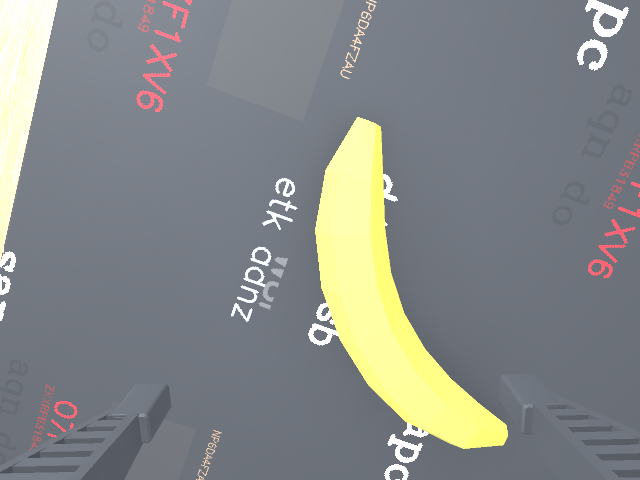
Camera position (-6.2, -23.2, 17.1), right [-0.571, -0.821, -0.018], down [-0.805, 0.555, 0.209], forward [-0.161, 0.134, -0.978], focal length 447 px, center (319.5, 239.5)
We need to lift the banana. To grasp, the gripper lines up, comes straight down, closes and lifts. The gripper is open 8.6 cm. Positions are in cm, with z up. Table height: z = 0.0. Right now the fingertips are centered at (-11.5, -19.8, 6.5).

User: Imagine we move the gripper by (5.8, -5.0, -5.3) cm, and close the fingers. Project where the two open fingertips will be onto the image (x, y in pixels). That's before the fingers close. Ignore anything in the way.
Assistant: (231, 109) and (484, 99)

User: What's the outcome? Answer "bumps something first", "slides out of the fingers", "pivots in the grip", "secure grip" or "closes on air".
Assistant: closes on air

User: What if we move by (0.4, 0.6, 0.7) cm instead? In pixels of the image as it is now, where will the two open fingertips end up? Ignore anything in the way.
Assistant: (131, 411) and (478, 403)

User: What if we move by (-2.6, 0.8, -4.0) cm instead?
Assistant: (235, 399) and (474, 393)
